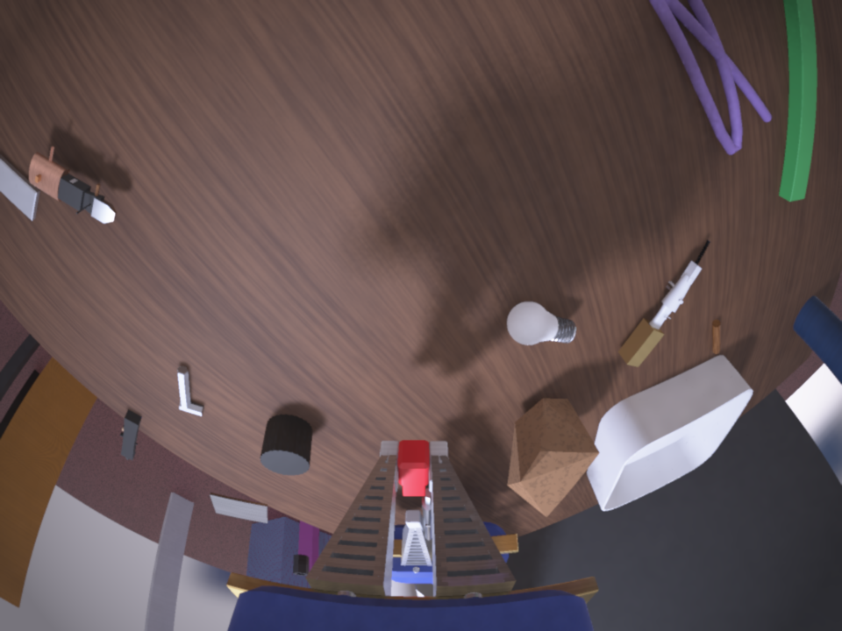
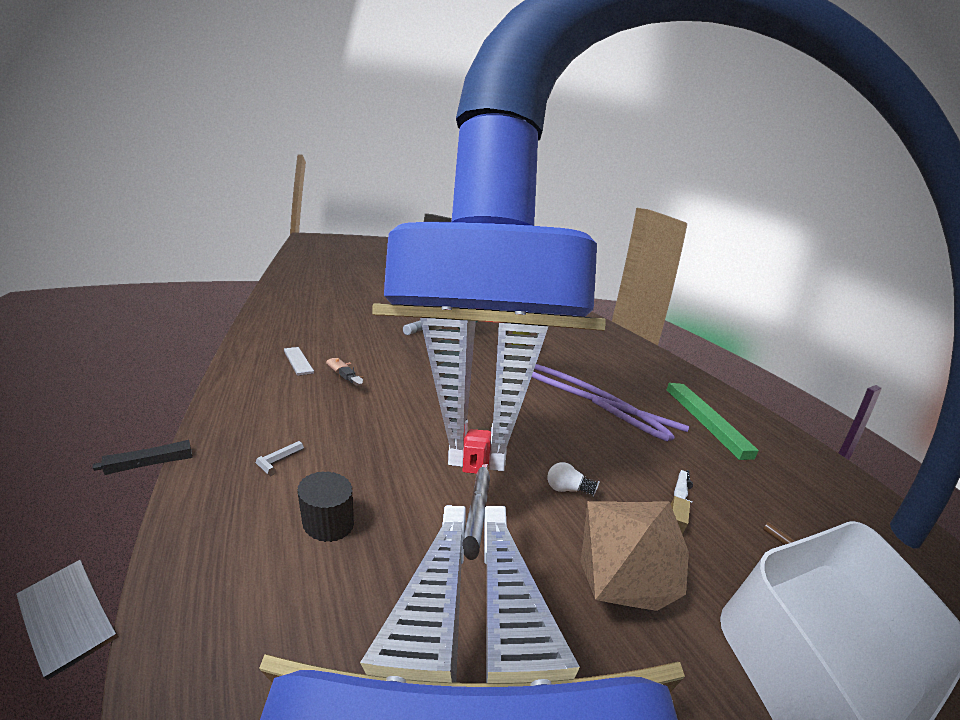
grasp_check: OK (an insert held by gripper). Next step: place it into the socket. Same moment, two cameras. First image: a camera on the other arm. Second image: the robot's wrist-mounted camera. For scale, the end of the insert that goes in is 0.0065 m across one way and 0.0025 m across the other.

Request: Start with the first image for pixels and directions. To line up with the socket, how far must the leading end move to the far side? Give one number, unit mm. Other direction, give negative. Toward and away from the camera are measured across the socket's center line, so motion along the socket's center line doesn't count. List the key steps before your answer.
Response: The first image: leading end at (427,493), socket at (414,484)
The second image: leading end at (484,469), socket at (473,460)
Let g be the gap along the axis, d the offset away from the first image's camera, and s the offset to the right in the first image
s ≈ 6.4 mm
In the first image it looks 4.3 mm out along the axis: 0.61 g - 0.79 d + 0.02 s = 4.3
In the second image it looks 2.0 mm out along the axis: 0.41 g + 0.88 d - 0.25 s = 2.0
Solving: g = 7.6 mm, d = 0.6 mm
=> -0.6
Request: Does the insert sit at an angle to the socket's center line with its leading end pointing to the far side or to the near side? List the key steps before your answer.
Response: Leading end at (427,493)
50 mm back along its center line: (429,529)
If it were straight, that would be at (426,540)
The difference has a component of 10.8 px to the far side
At about 1.39 px/mm, that's 10.8 / 1.39 = 7.8 mm
Its rear end leans asin(7.8 / 50) = 9° that way, so its leading end points to the near side
=> Near side
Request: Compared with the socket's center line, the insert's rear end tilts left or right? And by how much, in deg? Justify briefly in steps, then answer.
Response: Leading end at (427,493)
50 mm back along its center line: (429,529)
If it were straight, that would be at (426,540)
The difference has a component of 2.7 px right
At about 1.7 px/mm, that's 2.7 / 1.7 = 1.6 mm
Its rear end leans asin(1.6 / 50) = 2° that way, so its leading end points left
=> Right, 2 degrees
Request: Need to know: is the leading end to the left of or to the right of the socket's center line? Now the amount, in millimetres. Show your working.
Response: Leading end at (427,493), socket at (414,484)
Gap along the axis ≈ 7.6 mm
Pushed straight in, it lands at (428,483)
Its miss has a component of 13.8 px right
Scale that way ≈ 2.14 px/mm
Offset = 13.8 / 2.14 = 6.4 mm
=> Right, 6.4 mm
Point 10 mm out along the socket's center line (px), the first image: (414,496)
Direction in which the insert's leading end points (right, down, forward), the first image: [-0.03, -0.83, -0.56]
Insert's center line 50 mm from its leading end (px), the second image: (471,541)
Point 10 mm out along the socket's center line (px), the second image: (470,468)
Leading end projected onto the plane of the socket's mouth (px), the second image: (486,463)
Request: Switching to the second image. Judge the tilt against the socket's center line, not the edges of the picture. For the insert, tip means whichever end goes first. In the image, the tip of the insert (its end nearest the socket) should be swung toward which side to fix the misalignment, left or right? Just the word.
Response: right
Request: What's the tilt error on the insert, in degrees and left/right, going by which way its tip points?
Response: 4° left
